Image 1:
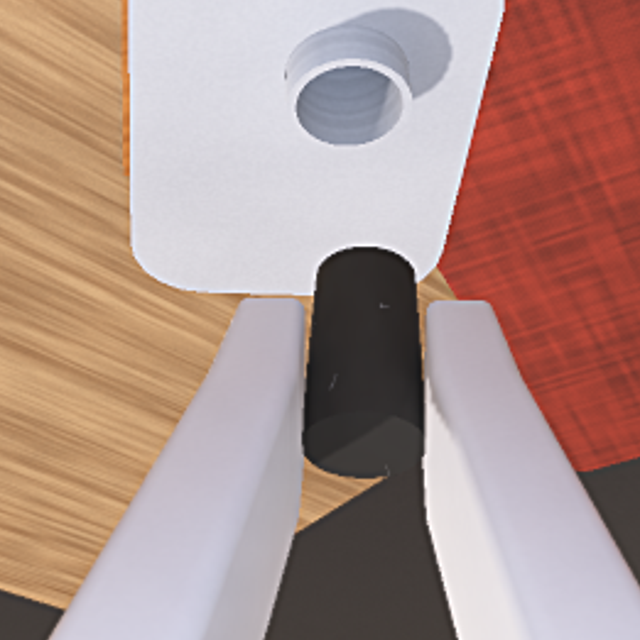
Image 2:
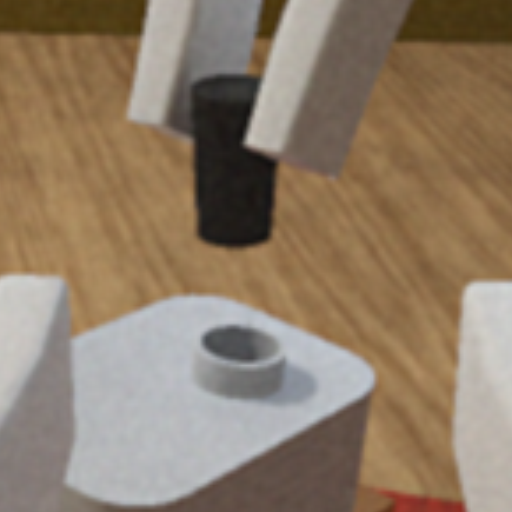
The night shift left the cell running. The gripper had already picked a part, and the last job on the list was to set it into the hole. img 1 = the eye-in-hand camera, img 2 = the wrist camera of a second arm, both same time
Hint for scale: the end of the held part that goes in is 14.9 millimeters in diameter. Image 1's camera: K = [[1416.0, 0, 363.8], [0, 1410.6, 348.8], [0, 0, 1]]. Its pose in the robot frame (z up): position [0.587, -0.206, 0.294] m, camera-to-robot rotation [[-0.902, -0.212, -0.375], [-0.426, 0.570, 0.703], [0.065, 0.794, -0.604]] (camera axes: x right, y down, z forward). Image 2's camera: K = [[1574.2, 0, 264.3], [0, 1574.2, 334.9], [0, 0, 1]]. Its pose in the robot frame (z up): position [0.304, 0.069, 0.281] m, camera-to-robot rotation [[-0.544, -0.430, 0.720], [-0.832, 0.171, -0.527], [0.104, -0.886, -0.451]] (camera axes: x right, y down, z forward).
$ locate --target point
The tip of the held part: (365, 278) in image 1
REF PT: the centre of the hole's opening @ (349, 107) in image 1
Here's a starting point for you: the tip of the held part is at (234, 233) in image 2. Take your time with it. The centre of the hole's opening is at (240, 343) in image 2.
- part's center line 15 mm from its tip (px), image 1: (364, 368)
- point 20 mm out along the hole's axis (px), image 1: (358, 210)
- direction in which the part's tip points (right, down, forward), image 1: [0.01, -0.81, 0.58]
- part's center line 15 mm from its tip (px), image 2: (235, 153)
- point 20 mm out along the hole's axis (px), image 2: (251, 247)
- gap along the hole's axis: 25.4 mm
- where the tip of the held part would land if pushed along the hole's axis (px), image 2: (221, 359)
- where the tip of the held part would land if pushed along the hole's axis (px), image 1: (354, 146)

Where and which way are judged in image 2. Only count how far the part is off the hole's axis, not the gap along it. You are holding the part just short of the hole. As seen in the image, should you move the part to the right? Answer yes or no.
Yes

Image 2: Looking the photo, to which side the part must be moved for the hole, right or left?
Right

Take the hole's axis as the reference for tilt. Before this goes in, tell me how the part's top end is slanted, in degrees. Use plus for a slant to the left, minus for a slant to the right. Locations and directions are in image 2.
+4.5°

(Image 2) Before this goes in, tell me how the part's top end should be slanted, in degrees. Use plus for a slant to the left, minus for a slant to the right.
-4.5°

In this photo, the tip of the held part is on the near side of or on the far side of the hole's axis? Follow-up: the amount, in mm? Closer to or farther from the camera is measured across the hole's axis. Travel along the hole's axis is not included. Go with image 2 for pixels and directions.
7.1 mm to the near side

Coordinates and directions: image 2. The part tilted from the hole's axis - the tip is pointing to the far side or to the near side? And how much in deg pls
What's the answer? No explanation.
0.8° to the near side
